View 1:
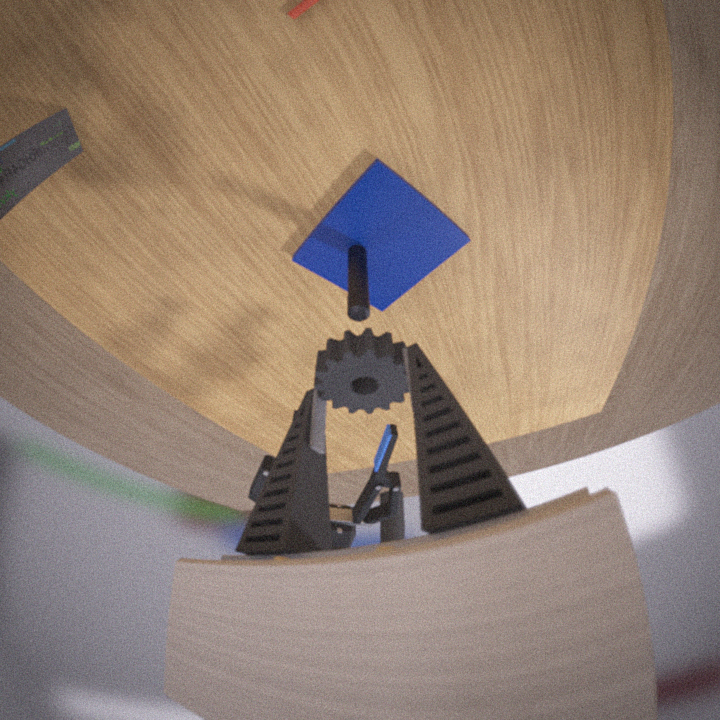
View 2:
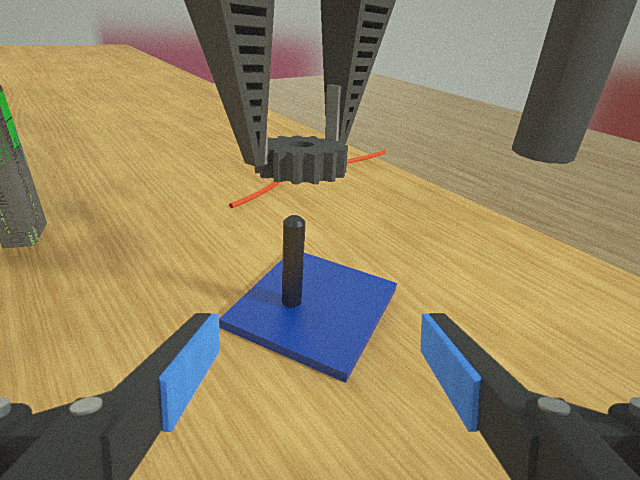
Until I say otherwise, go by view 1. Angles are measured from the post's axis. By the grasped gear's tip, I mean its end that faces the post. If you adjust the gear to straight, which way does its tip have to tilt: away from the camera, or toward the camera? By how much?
Toward the camera, 7 degrees
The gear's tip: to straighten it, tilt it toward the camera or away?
Toward, by 7°.
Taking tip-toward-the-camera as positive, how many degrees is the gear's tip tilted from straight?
-7 degrees
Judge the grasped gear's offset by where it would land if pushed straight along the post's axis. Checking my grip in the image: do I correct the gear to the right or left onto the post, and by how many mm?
Left, 1.6 mm
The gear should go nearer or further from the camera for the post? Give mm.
Nearer, 2.4 mm.
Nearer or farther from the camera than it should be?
farther
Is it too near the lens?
No
